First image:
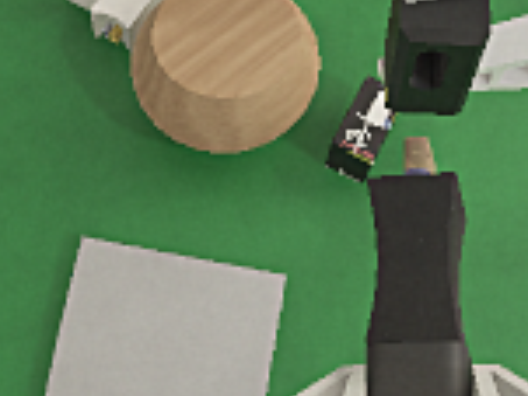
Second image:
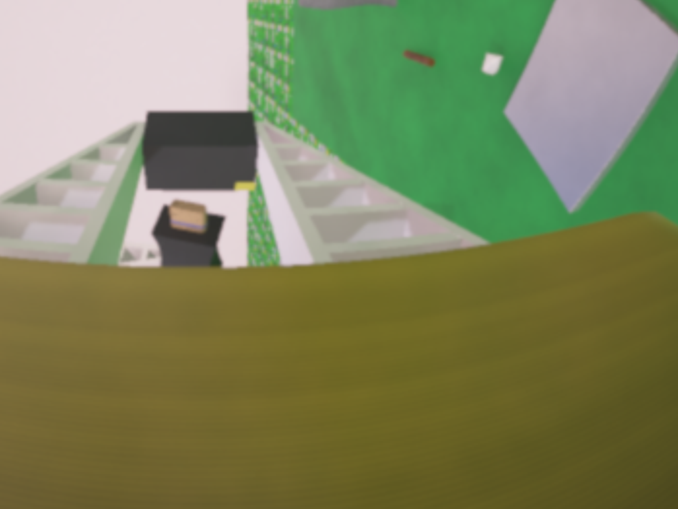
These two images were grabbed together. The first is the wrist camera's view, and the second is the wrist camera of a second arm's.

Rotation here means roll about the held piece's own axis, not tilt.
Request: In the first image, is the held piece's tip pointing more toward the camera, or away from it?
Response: away
